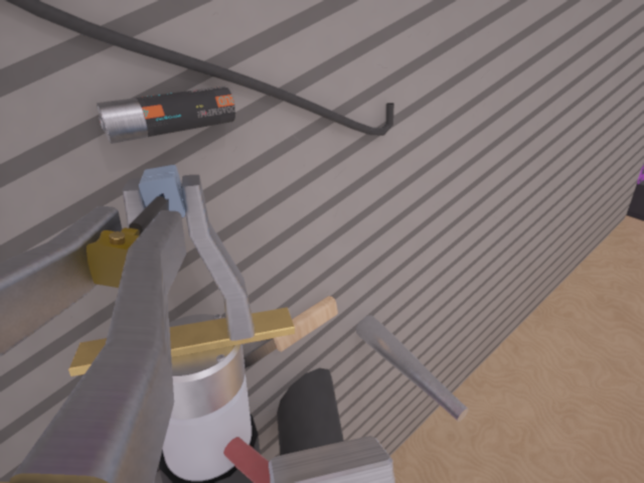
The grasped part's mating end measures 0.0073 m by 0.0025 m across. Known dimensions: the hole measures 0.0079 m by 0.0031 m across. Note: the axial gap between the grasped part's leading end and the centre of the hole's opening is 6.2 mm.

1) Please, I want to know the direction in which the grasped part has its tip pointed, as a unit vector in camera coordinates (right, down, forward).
[0.00, -0.49, 0.87]
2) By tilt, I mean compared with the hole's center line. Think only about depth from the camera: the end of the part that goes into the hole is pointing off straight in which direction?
Toward the camera
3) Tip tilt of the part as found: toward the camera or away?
As found, the tip is tilted 8° toward the camera.
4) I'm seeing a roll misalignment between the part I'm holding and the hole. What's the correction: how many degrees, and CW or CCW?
18° CCW
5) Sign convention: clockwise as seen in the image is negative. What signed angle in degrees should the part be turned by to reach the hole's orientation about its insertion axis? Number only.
18
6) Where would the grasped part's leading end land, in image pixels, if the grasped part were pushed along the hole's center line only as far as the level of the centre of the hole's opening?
(167, 200)
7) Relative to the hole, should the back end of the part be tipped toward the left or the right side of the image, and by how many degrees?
Toward the right side, 15 degrees
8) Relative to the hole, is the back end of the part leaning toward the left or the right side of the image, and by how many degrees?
Toward the left side, 15 degrees
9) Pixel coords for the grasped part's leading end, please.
(166, 204)
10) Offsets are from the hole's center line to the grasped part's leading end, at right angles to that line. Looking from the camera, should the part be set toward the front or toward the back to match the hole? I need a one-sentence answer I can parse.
It should be set toward the back.
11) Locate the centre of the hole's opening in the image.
(162, 201)
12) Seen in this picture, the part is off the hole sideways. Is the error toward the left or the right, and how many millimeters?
Toward the right, 2.0 mm
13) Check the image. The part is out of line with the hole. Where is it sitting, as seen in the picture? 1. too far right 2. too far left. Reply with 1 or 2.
1
